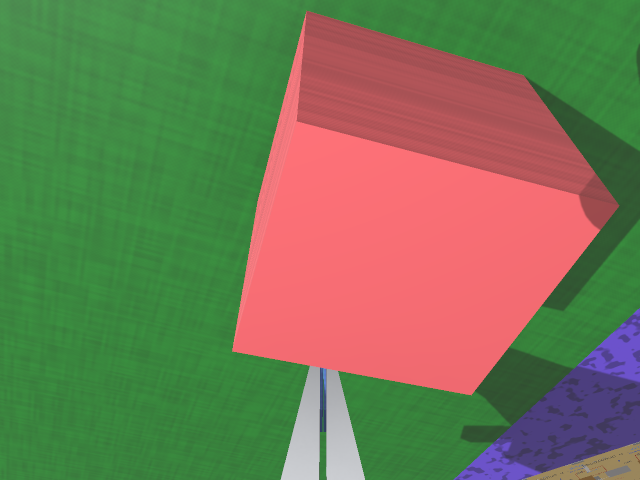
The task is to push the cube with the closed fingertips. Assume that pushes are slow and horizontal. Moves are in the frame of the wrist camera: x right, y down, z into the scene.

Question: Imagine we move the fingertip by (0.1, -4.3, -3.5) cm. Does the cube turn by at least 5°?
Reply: Yes

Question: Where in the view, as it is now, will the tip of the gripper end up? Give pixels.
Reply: (327, 198)
